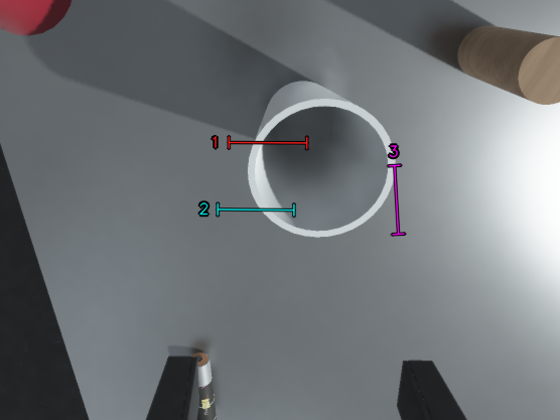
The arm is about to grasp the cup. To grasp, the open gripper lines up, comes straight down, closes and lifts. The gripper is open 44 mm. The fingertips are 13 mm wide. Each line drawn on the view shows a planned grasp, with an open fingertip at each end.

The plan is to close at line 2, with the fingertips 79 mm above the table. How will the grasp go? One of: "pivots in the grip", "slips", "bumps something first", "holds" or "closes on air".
bumps something first
